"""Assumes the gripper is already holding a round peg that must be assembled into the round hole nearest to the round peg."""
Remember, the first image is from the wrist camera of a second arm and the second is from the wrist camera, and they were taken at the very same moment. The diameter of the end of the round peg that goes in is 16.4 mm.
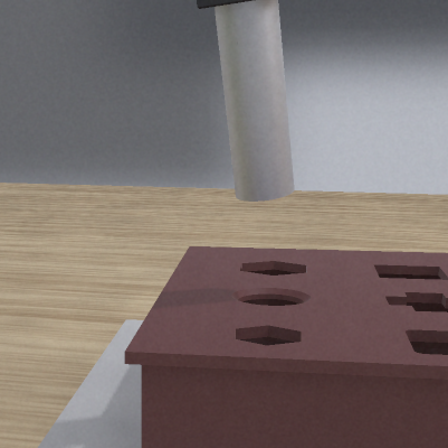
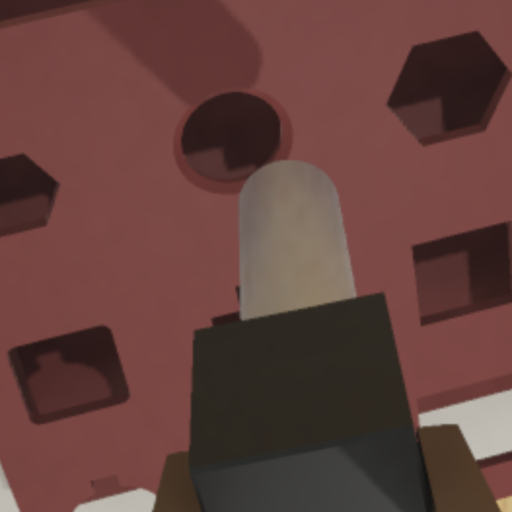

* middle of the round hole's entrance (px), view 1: [271, 296]
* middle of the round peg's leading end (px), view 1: [264, 192]
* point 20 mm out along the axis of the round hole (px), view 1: [273, 225]
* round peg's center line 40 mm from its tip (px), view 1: [250, 44]
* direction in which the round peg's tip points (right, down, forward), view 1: [0.15, 0.91, 0.38]
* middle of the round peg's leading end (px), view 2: [288, 205]
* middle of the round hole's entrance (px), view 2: [233, 142]
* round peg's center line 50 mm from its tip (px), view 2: [306, 381]
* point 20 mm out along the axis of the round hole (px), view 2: [254, 199]
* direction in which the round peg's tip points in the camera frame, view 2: [-0.05, -0.46, 0.88]
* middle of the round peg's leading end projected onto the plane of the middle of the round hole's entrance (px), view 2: [255, 122]
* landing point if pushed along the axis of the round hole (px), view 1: [261, 292]

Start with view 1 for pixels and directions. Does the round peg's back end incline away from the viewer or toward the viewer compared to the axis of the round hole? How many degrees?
toward, 8 degrees

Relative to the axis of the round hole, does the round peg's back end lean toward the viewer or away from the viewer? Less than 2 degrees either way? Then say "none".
toward

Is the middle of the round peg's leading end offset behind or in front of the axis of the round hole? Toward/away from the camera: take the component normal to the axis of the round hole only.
behind

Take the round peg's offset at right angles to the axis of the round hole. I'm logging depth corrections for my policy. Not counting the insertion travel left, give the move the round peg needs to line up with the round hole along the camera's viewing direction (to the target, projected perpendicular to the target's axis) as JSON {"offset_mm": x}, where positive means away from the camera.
{"offset_mm": -4.6}

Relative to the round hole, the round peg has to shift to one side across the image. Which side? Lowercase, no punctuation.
right

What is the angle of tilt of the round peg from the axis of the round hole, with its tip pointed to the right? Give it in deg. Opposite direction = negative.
7

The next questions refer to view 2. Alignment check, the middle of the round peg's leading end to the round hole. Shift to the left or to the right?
left

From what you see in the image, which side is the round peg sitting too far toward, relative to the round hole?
The right
